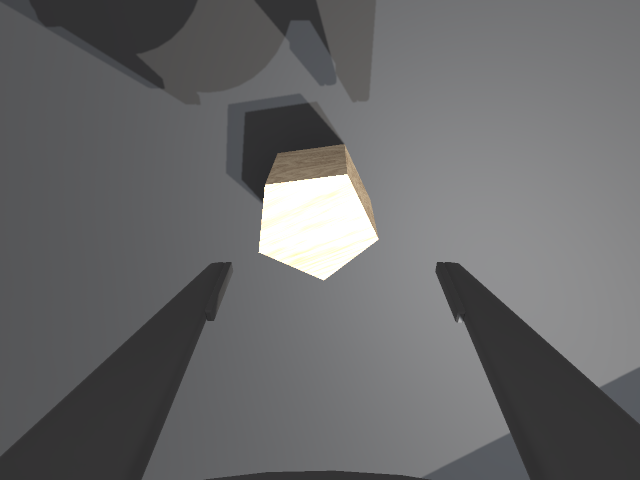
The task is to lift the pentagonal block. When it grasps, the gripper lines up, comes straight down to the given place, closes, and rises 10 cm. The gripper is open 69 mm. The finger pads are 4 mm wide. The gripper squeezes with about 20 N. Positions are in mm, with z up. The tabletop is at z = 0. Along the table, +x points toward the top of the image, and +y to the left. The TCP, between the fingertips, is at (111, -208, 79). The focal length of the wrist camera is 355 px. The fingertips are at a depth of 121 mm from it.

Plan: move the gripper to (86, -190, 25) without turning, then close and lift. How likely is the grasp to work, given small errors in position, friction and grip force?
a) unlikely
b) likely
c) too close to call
a

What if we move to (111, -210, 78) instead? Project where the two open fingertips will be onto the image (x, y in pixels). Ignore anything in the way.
(238, 265) and (440, 265)

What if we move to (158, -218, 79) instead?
(244, 126) and (503, 122)
